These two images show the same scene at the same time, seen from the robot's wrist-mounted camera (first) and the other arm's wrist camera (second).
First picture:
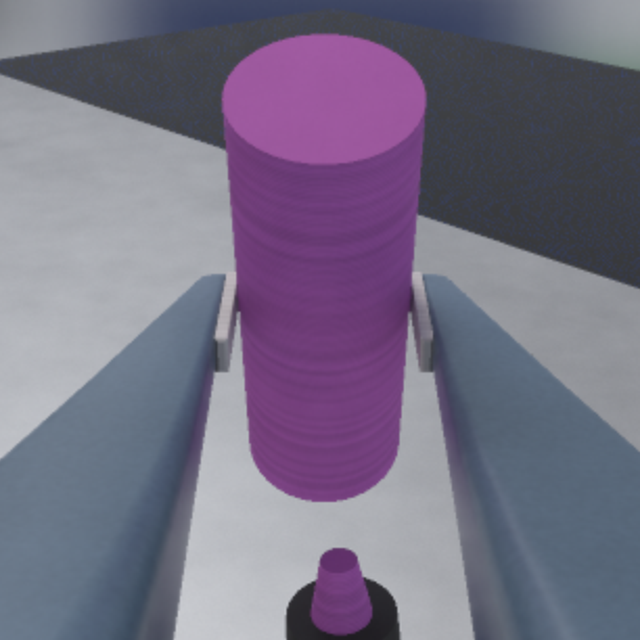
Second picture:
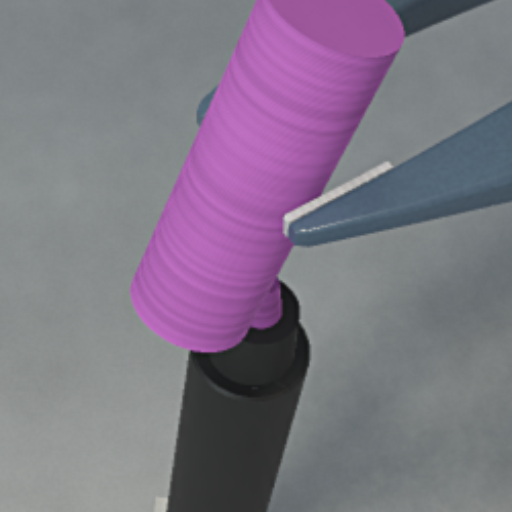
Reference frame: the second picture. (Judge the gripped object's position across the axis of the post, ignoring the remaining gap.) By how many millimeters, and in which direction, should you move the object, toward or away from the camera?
11.6 mm away from the camera
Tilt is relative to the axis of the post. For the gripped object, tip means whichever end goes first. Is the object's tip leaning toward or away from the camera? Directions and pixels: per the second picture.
It's leaning toward the camera.
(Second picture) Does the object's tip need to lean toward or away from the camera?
It needs to lean away from the camera.
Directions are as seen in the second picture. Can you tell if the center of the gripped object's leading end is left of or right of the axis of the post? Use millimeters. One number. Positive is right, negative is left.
-11.3
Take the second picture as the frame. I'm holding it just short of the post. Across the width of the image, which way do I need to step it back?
To the right.
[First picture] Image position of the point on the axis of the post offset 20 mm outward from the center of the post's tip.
(330, 426)
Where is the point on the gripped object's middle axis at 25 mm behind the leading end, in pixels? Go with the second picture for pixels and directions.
(246, 190)
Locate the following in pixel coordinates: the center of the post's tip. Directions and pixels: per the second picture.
(265, 281)
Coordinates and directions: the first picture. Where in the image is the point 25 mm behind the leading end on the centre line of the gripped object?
(324, 316)
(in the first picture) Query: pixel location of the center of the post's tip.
(338, 560)
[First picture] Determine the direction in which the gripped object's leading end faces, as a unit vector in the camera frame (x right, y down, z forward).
[0.00, 0.67, 0.75]
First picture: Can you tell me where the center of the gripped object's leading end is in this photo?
(324, 439)
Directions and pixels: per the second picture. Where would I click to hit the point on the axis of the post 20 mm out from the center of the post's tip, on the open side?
(280, 210)
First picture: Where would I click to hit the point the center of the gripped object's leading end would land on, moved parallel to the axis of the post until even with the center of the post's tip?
(326, 481)
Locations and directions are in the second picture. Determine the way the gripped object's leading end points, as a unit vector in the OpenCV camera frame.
[-0.35, 0.67, 0.65]
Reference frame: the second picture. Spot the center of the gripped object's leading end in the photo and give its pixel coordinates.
(189, 305)
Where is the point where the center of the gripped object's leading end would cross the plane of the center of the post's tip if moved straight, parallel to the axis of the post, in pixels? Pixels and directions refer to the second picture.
(186, 328)
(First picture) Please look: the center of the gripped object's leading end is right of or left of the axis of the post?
left
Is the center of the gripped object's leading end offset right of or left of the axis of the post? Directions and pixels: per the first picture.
left
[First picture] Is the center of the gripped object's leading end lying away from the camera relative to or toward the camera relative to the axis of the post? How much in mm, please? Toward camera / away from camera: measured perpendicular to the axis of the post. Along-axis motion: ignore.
16.1 mm away
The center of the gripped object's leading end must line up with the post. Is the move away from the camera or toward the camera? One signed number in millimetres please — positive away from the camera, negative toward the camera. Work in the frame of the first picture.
-16.1
